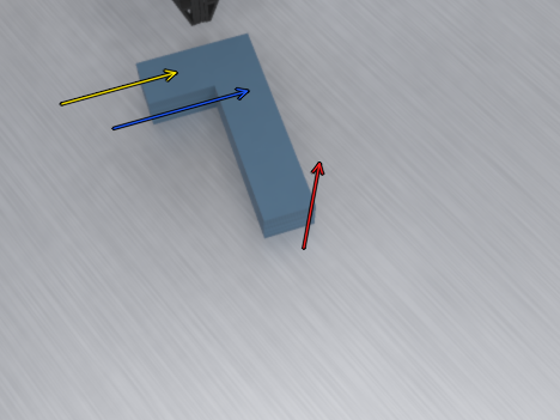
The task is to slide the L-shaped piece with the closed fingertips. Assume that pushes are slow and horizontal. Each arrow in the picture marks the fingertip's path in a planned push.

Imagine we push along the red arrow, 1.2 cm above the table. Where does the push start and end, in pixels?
From (303, 248) to (319, 163)

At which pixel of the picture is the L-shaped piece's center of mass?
(236, 120)

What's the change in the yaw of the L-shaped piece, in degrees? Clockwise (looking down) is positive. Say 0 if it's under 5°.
-15
